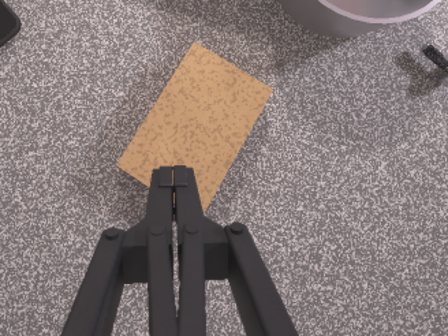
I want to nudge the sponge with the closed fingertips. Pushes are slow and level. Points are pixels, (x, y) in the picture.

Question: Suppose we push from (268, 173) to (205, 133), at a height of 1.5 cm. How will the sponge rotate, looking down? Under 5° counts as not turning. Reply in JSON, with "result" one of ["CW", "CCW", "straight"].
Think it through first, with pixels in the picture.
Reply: In the picture, it goes mostly left.
The center of mass is at (195, 127).
The push's line passes through the center of mass.
Pushing left, through the center of mass, slides it with almost no turn.
Answer: {"result": "straight"}
